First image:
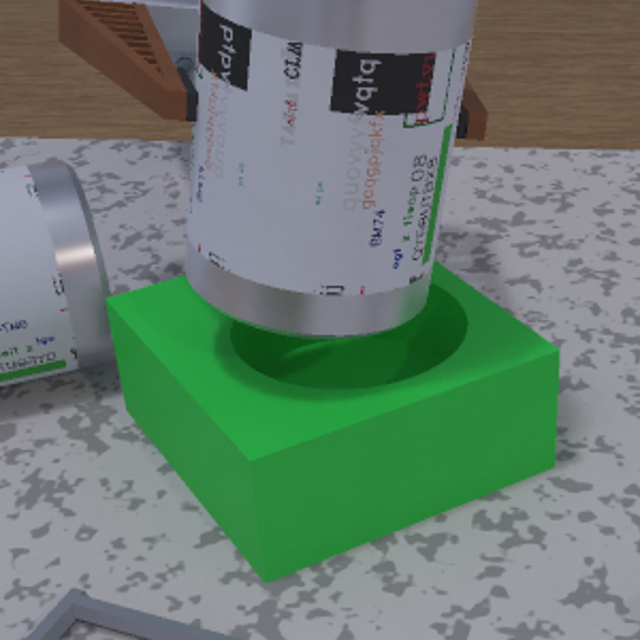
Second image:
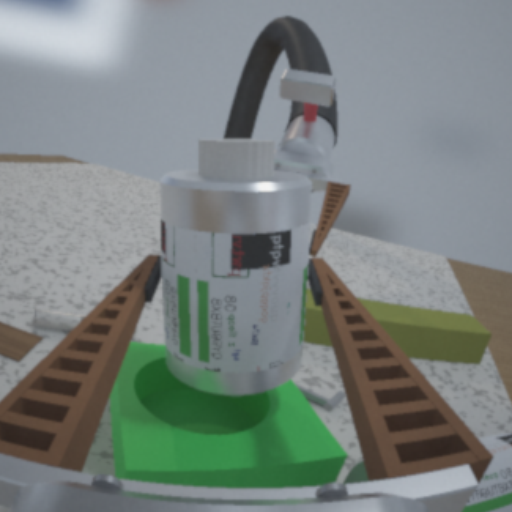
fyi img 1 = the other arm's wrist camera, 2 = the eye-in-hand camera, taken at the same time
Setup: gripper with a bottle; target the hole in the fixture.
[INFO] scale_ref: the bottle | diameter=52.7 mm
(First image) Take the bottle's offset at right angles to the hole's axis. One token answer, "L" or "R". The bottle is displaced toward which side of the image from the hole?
L
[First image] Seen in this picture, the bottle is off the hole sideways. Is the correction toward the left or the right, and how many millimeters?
Toward the right, 8.8 mm
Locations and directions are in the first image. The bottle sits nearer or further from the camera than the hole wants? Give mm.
Nearer, 6.1 mm.
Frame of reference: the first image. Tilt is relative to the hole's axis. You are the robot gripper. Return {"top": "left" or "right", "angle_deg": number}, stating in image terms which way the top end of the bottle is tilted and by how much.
{"top": "right", "angle_deg": 10}
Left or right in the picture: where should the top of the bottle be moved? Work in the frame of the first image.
Left
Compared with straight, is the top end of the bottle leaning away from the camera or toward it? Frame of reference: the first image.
Away
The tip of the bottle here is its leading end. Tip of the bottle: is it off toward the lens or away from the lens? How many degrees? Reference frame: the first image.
Toward the lens, 2°
